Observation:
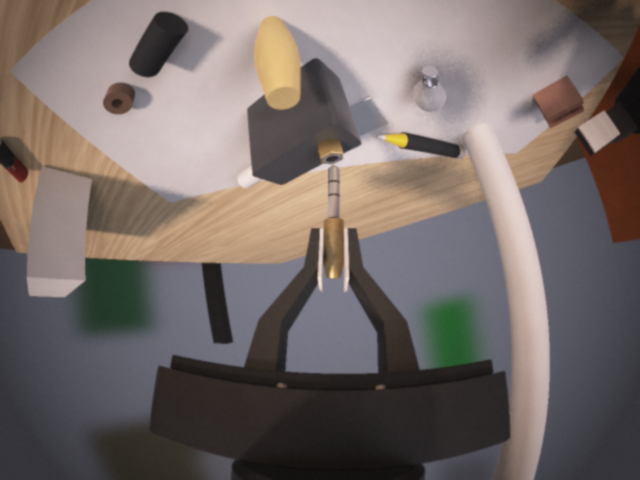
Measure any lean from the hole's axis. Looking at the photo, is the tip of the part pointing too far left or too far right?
It's pointing too far right.
